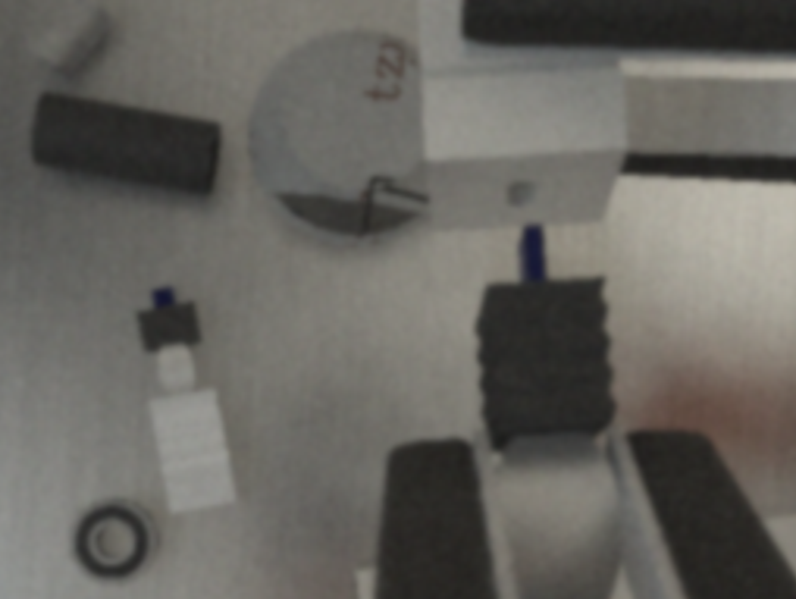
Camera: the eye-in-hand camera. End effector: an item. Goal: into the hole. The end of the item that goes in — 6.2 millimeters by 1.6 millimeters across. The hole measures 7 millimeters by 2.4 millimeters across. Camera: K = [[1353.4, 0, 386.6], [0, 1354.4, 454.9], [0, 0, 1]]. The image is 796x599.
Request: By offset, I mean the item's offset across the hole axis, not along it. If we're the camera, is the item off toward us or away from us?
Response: toward us
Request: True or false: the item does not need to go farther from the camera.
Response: False
